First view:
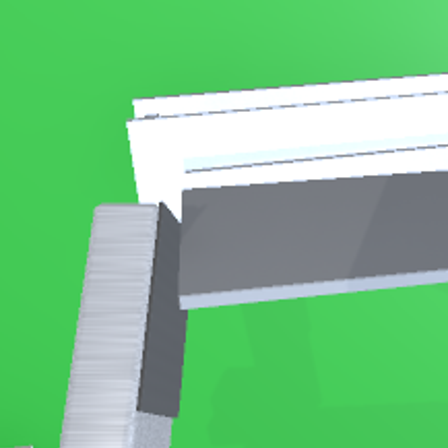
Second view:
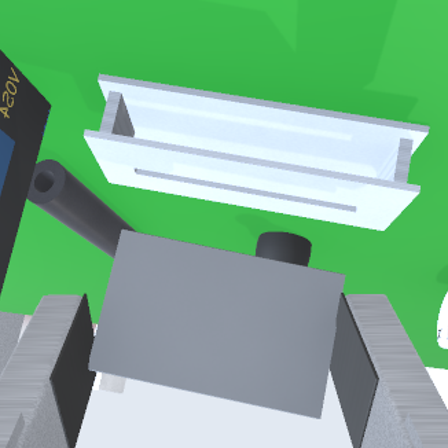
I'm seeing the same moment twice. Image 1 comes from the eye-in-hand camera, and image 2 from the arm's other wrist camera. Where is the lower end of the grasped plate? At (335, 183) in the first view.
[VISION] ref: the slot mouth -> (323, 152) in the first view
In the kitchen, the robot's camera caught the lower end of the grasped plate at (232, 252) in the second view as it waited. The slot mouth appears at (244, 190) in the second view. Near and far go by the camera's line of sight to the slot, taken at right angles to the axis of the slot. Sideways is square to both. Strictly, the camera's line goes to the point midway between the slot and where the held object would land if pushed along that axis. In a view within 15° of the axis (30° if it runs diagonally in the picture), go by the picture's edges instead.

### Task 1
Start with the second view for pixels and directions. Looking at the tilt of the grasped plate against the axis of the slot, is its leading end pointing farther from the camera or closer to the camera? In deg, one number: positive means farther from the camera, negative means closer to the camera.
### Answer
1
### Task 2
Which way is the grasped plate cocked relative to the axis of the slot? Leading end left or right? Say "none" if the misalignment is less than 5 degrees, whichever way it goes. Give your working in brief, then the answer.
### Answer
Leading end at (232, 252)
30 mm back along its center line: (207, 371)
If it were straight, that would be at (208, 371)
The difference has a component of 1.0 px left
At about 4.18 px/mm, that's 1.0 / 4.18 = 0.2 mm
Its back end leans asin(0.2 / 30) = 0° that way
Final answer: none
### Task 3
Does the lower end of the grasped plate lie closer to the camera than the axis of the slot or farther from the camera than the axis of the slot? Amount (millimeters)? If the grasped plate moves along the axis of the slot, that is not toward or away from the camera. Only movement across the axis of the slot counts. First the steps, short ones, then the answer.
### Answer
The second view: leading end at (232, 252), slot at (244, 190)
The first view: leading end at (335, 183), slot at (323, 152)
Let g be the gap along the axis, d the offset away from the second view's camera, and s the offset to the right in the second view
s ≈ 0.2 mm
In the second view it looks 15.2 mm out along the axis: 0.91 g + 0.41 d = 15.2
In the first view it looks 6.3 mm out along the axis: 0.39 g - 0.86 d - 0.34 s = 6.3
Solving: g = 16.6 mm, d = 0.1 mm
Final answer: 0.1 mm farther
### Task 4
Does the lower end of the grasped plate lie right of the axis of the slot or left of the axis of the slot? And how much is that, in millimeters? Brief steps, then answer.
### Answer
Leading end at (232, 252), slot at (244, 190)
Gap along the axis ≈ 16.6 mm
Pushed straight in, it lands at (245, 190)
Its miss has a component of 0.8 px right
Scale that way ≈ 3.95 px/mm
Offset = 0.8 / 3.95 = 0.2 mm
Final answer: 0.2 mm right
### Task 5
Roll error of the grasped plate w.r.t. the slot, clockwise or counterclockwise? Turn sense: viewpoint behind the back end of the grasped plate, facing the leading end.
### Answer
Clockwise
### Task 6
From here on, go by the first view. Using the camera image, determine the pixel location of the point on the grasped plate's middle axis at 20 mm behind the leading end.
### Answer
(356, 232)
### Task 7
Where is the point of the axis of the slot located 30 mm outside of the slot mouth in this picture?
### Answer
(349, 214)
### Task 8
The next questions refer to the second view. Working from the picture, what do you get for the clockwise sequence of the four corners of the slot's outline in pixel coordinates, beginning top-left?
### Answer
(133, 168), (359, 207), (356, 212), (136, 174)
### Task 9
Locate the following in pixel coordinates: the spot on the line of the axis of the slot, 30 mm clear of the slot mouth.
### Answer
(221, 304)
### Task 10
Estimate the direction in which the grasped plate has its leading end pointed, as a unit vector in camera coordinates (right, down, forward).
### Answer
[0.21, -0.97, 0.15]
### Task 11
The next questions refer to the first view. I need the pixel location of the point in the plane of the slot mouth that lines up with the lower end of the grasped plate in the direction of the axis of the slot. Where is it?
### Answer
(322, 151)
